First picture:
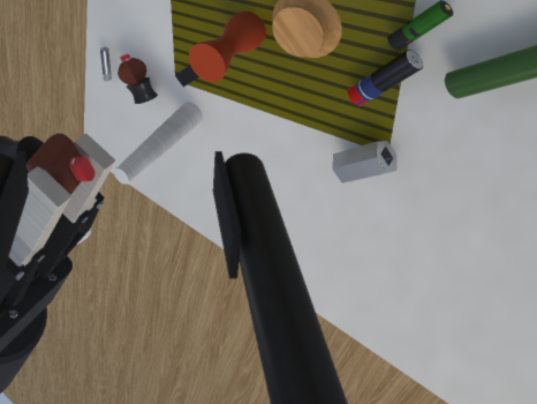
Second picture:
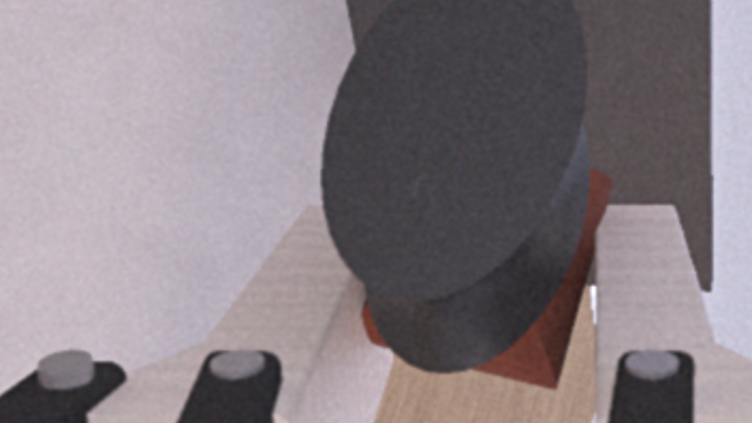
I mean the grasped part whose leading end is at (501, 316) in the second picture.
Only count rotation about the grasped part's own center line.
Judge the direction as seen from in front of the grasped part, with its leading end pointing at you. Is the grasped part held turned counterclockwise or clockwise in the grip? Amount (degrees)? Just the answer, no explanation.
14.4° counterclockwise
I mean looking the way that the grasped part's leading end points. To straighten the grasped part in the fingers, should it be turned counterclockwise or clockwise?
counterclockwise
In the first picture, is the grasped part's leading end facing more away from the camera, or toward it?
toward
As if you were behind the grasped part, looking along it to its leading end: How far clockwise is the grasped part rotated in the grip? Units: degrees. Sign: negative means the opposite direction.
14.4
